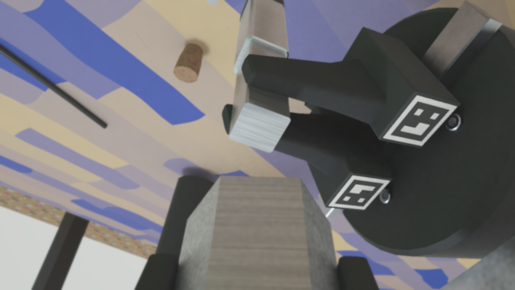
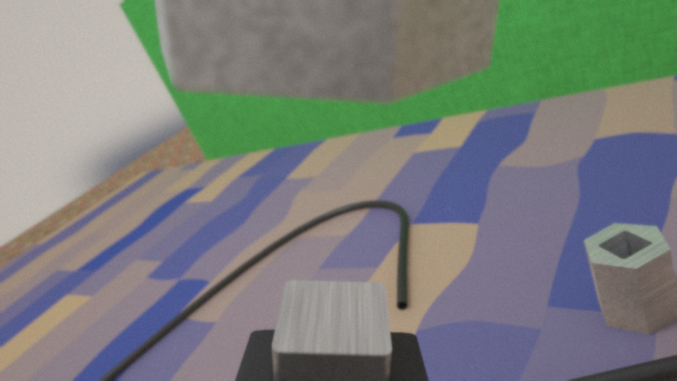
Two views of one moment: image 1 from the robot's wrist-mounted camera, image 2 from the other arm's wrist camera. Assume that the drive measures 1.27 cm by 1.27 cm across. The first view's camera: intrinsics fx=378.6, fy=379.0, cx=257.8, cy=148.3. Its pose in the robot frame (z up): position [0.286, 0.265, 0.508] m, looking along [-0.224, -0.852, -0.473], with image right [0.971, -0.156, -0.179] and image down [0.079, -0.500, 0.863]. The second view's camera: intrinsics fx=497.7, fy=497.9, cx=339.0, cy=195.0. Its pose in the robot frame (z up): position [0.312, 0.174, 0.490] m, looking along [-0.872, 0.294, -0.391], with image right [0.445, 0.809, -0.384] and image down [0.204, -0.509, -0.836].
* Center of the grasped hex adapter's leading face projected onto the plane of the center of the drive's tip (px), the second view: (318, 320)
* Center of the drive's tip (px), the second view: (333, 313)
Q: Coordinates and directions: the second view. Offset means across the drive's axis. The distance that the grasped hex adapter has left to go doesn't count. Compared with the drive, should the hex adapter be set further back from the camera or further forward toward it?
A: Further back
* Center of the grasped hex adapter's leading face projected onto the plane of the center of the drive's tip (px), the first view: (260, 134)
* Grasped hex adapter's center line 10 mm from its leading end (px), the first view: (258, 262)
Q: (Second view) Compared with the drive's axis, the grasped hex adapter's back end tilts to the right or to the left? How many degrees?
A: 0 deg
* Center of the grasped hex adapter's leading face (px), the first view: (258, 220)
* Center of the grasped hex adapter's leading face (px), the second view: (318, 61)
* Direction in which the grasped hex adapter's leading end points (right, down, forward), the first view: [0.02, -0.64, 0.77]
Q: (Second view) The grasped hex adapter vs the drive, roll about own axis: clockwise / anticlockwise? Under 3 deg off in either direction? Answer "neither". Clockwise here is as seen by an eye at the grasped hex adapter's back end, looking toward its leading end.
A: Anticlockwise
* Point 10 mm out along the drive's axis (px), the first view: (258, 153)
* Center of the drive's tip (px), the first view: (259, 128)
